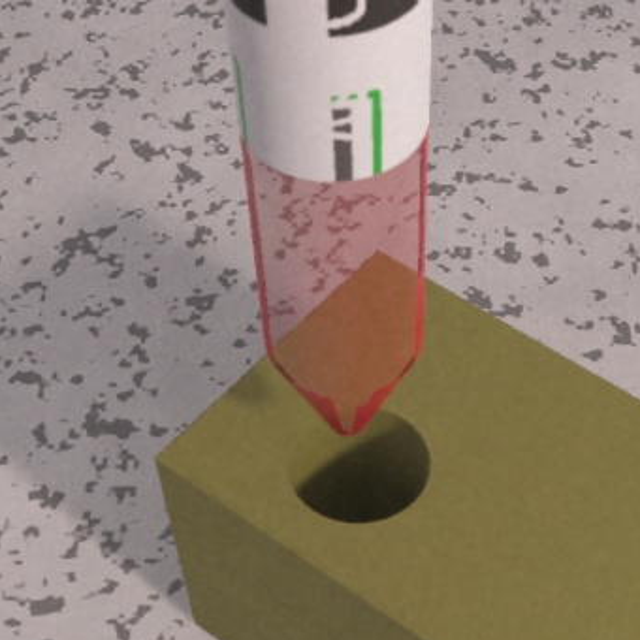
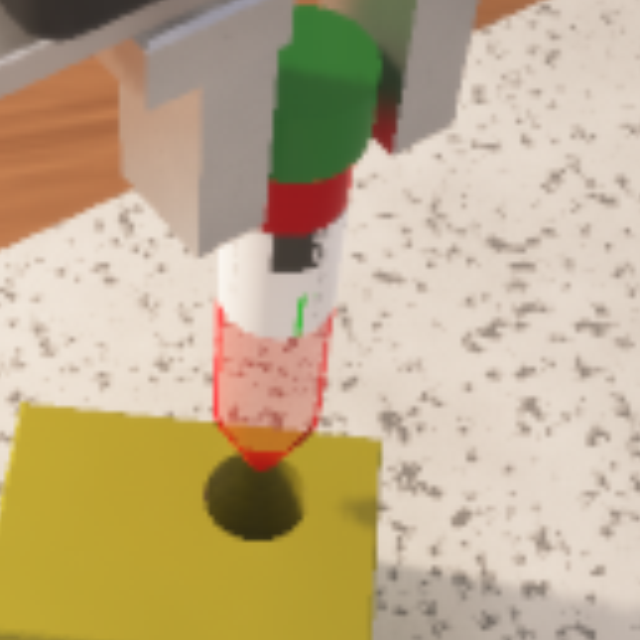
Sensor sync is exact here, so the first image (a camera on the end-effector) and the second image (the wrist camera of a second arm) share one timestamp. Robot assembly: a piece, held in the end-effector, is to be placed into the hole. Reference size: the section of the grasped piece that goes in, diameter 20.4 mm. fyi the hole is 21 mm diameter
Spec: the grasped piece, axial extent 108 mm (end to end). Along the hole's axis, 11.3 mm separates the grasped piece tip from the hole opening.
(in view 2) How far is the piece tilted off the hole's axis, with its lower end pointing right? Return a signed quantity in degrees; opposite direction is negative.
0
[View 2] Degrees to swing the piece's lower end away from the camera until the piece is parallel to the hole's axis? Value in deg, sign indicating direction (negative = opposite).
0
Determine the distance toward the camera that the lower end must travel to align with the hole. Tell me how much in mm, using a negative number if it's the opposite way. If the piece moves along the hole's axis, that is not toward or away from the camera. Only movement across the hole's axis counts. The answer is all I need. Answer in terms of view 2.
1.5
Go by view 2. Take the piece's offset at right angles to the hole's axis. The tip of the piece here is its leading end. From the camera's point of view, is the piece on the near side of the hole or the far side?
The far side.
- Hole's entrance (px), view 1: (358, 463)
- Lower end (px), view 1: (347, 421)
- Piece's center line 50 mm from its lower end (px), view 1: (334, 141)
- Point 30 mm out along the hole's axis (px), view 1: (353, 326)
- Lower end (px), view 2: (261, 459)
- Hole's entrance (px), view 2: (256, 495)
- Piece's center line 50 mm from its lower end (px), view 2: (275, 304)
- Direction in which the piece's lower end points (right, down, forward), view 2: [-0.01, 0.62, 0.79]
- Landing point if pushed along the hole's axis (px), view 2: (259, 489)
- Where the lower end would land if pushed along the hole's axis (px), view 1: (350, 468)
